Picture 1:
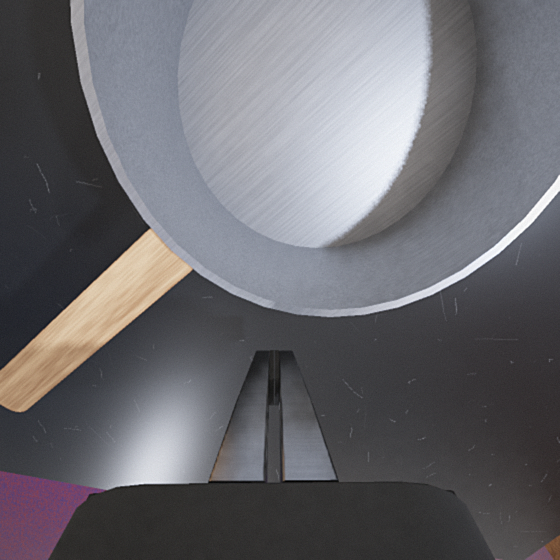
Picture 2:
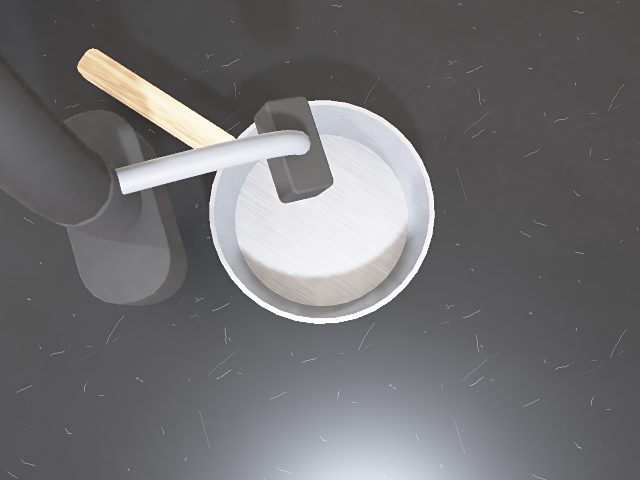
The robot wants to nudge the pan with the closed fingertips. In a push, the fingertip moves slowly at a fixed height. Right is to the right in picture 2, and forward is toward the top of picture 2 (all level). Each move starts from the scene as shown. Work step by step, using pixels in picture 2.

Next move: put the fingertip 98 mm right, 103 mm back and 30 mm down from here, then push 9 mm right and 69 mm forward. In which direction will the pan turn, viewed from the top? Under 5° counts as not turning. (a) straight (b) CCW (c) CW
Center of mass: [313, 211]
Path: [287, 367] to [299, 279]
Looking along the push, its line passes 3 mm left of the center of mass.
That leaves almost no lever to turn it.
Answer: a

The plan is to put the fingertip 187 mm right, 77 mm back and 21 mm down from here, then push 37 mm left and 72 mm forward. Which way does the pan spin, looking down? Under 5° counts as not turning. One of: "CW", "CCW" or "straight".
Center of mass: [313, 211]
Path: [403, 333] to [355, 240]
Looking along the push, its line passes 19 mm right of the center of mass.
Pushing on the right turns it counterclockwise.
Answer: CCW
